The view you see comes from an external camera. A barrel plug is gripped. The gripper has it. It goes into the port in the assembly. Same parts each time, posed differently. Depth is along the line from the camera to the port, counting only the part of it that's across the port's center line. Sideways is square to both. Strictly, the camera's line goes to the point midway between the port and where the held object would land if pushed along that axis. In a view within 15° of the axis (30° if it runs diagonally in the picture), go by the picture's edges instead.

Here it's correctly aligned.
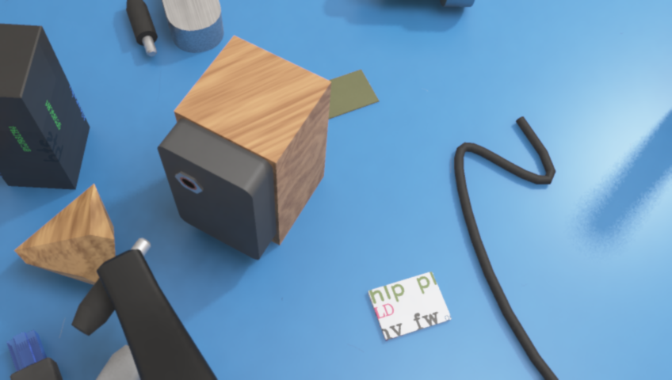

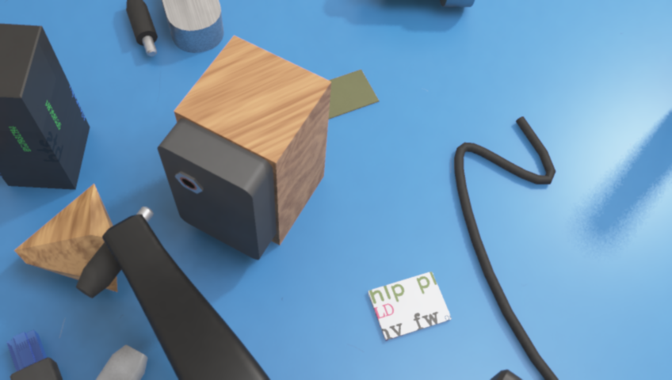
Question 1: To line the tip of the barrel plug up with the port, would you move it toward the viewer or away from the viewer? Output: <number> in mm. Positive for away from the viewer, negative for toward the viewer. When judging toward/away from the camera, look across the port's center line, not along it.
-7
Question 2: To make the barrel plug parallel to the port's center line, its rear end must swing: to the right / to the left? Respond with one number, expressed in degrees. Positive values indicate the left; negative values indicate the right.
-0.9
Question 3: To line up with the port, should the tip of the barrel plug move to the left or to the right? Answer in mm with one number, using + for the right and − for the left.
6

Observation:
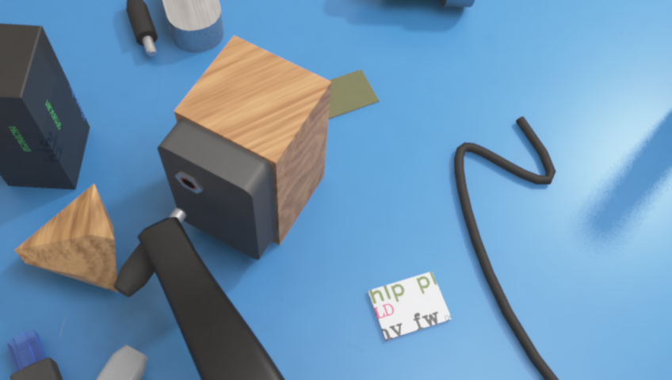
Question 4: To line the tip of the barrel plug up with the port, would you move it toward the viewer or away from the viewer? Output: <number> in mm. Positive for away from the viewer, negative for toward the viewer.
-10
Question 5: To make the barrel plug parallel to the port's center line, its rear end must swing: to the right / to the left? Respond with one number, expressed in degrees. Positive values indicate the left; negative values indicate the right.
-0.6
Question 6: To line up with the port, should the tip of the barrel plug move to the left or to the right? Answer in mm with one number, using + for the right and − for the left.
-4

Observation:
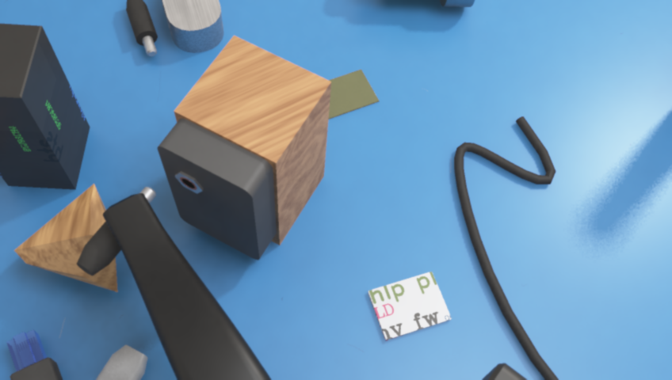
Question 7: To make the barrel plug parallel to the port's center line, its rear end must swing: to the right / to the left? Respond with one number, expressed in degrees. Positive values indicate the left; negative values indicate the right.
-2.6
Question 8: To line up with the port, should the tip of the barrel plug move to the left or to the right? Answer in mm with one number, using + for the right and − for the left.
10

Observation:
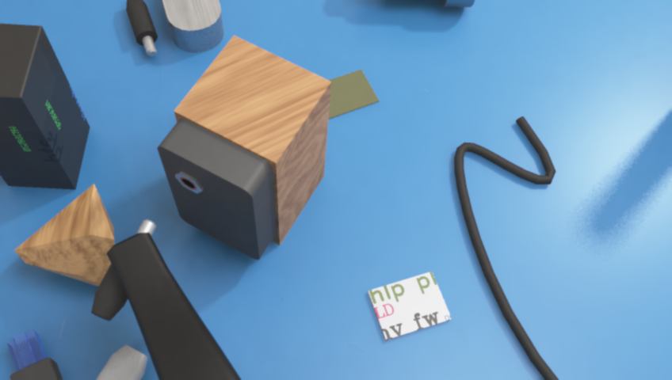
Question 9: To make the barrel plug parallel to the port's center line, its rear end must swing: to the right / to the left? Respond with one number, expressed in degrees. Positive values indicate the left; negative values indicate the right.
8.5
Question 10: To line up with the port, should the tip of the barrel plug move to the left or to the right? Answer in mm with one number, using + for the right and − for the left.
3

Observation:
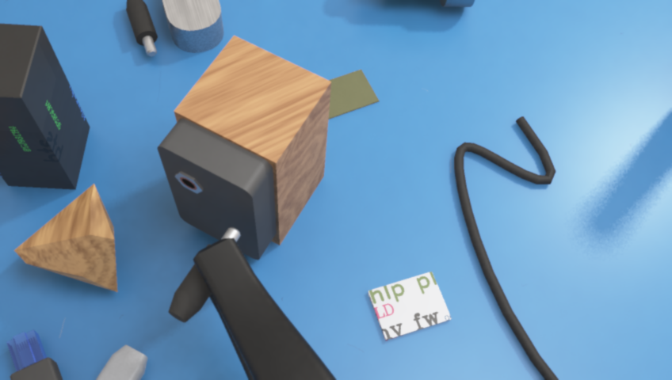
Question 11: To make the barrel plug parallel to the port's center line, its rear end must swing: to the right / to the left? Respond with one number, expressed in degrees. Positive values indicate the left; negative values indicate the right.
0.0
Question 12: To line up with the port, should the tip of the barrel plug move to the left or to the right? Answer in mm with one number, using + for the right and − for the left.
-26

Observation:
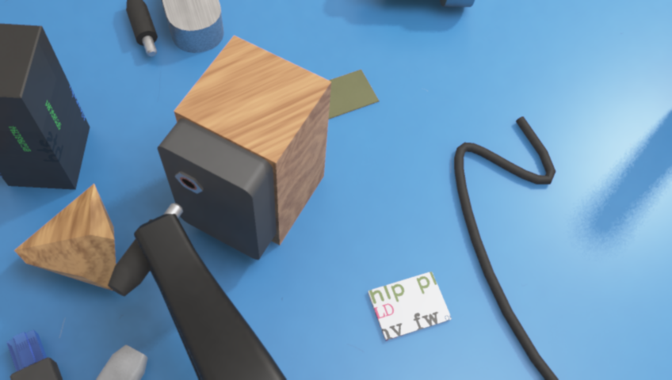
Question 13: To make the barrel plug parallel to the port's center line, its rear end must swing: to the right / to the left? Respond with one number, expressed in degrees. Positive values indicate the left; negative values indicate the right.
0.0
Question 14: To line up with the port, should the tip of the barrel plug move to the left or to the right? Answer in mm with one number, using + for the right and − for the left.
-2

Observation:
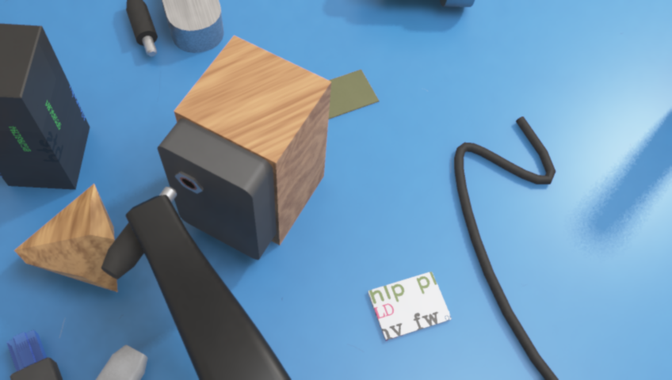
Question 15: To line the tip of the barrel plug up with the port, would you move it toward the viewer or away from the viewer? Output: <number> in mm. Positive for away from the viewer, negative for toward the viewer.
2
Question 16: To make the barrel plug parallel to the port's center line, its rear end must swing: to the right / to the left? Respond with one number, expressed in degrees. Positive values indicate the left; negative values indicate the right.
0.0
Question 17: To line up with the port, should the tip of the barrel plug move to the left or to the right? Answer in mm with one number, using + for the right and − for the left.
4
